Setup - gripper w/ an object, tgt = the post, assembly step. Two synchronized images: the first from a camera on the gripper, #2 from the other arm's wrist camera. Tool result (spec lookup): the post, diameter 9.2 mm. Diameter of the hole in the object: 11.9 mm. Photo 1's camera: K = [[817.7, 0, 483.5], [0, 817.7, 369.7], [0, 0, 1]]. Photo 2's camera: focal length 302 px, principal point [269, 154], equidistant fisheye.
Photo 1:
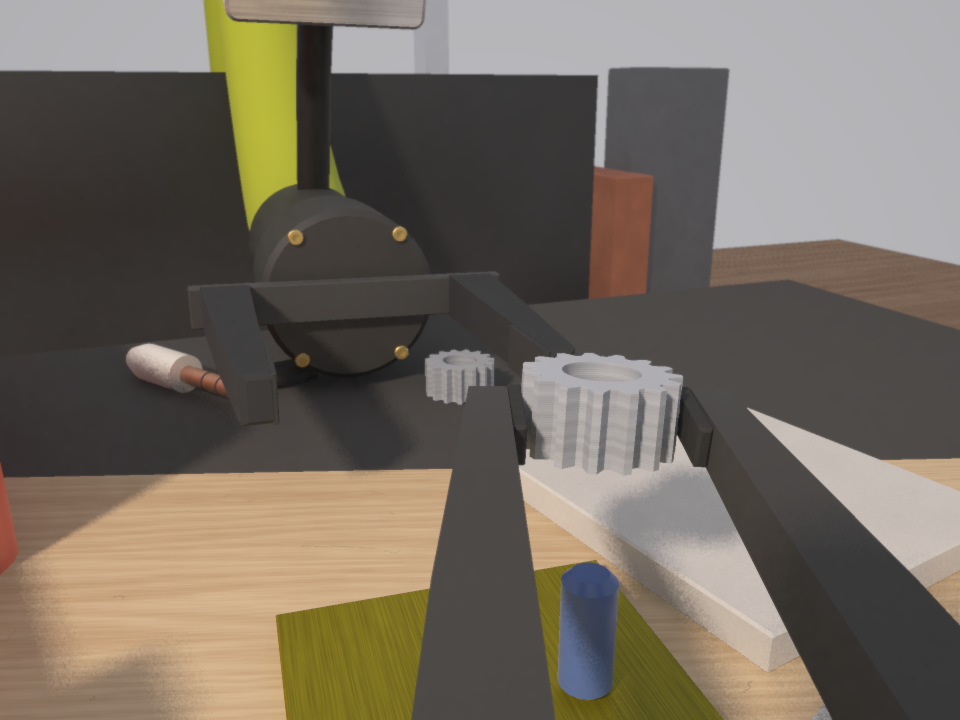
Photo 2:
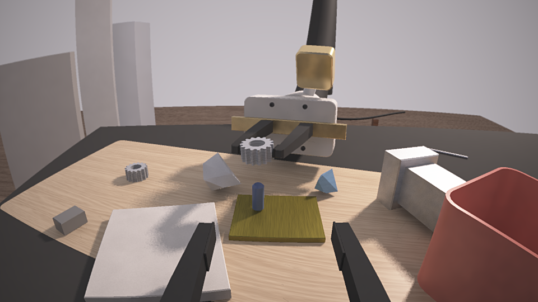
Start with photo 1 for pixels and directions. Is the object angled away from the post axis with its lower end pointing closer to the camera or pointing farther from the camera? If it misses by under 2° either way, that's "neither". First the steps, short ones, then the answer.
If it were straight, the object would be seen about 66° from end-on
It's seen about 71° from end-on
Its tail end leans 71 - 66 = 5° farther from the camera, so its lower end points closer to the camera
Answer: closer
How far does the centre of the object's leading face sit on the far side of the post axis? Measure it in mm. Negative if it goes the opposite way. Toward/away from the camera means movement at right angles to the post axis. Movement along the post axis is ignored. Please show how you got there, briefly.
Photo 1: lower end at [595, 446], post at [590, 573]
Photo 2: lower end at [257, 158], post at [258, 184]
Let g be the gap along the axis, d the offset away from photo 1's camera, and s the offset to the right in photo 1
s ≈ -0.1 mm
In photo 1 it looks 18.8 mm out along the axis: 0.84 g + 0.54 d = 18.8
In photo 2 it looks 18.8 mm out along the axis: 0.89 g - 0.41 d + 0.22 s = 18.8
Solving: g = 21.7 mm, d = 1.1 mm
Answer: 1.1
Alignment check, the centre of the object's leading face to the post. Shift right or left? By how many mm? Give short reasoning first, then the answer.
Lower end at [595, 446], post at [590, 573]
Gap along the axis ≈ 21.7 mm
Pushed straight on, it lands at [589, 569]
Its miss has a component of 0.9 px left
Scale that way ≈ 6.3 px/mm
Offset = 0.9 / 6.3 = 0.1 mm
Answer: right, 0.1 mm
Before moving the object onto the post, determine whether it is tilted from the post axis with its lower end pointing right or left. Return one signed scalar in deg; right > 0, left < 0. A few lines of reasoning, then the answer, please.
Lower end at [595, 446]
10 mm back along its center line: [600, 382]
If it were straight, that would be at [598, 384]
The difference has a component of 2.1 px right
At about 6.78 px/mm, that's 2.1 / 6.78 = 0.3 mm
Its tail end leans asin(0.3 / 10) = 2° that way, so its lower end points left
Answer: -2
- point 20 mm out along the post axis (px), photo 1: [595, 459]
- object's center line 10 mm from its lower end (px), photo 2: [256, 145]
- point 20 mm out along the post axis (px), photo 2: [258, 159]
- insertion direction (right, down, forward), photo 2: [-0.02, 0.93, 0.37]
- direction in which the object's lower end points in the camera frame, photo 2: [0.04, 0.90, 0.43]
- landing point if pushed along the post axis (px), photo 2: [257, 184]
